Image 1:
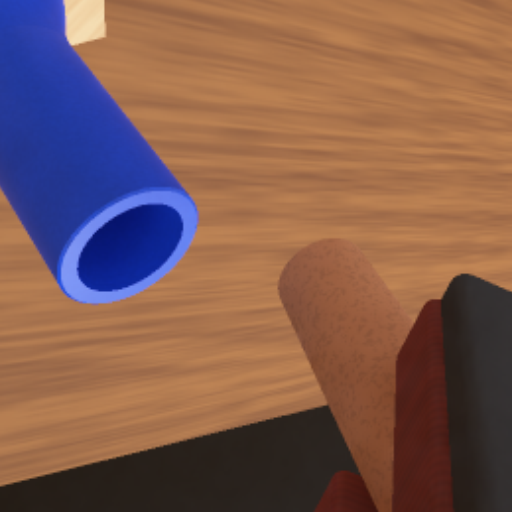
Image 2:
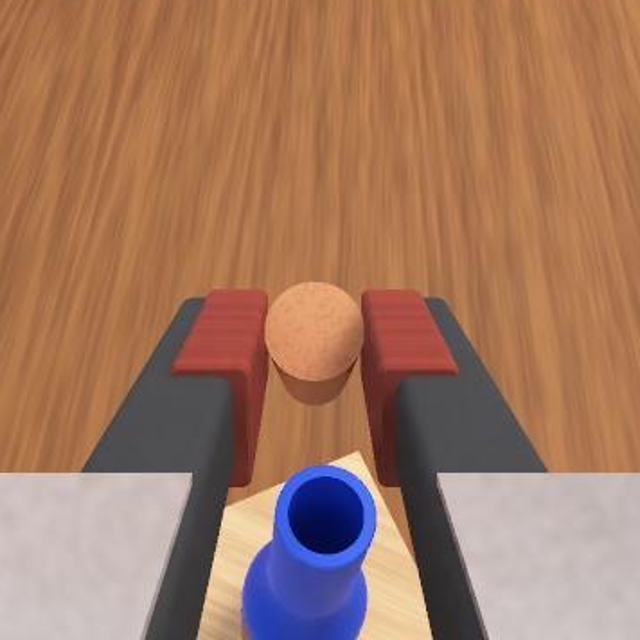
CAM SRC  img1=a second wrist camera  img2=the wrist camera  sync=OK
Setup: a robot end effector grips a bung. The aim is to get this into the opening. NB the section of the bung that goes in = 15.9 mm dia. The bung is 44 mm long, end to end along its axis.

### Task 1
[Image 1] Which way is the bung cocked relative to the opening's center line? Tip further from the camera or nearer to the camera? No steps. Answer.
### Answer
further
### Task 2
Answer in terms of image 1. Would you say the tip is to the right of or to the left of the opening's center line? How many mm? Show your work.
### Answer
Tip at (322,276), opening at (132,248)
Gap along the axis ≈ 13.6 mm
Pushed straight in, it lands at (275,221)
Its miss has a component of 128.5 px to the right
Scale that way ≈ 6.69 px/mm
Offset = 128.5 / 6.69 = 19.2 mm
Final answer: 19.2 mm right
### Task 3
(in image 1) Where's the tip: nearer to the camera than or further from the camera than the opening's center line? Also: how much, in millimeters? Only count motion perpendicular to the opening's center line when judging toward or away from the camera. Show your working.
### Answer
Image 1: tip at (322,276), opening at (132,248)
Image 2: tip at (314,371), opening at (326,514)
Let g be the gap along the axis, d the offset away from image 1's camera, and s the offset to the right in image 1
s ≈ 19.2 mm
In image 1 it looks 20.6 mm out along the axis: 0.79 g + 0.61 d - 0.05 s = 20.6
In image 2 it looks 27.3 mm out along the axis: 0.32 g + 0.87 d + 0.39 s = 27.3
Solving: g = 13.6 mm, d = 17.8 mm
Final answer: 17.8 mm further
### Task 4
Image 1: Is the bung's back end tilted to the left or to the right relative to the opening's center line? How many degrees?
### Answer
8° left
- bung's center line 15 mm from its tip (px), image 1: (359,340)
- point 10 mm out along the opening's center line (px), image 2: (330,498)
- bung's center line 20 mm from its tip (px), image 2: (314,355)
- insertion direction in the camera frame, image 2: [-0.07, 0.62, 0.78]
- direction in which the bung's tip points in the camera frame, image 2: [0.00, 0.35, 0.94]
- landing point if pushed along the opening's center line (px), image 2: (310,399)
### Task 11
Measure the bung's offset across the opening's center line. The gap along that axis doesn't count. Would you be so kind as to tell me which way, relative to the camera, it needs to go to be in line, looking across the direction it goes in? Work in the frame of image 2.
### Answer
Toward the camera
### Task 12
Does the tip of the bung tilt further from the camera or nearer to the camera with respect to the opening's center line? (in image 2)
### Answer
further
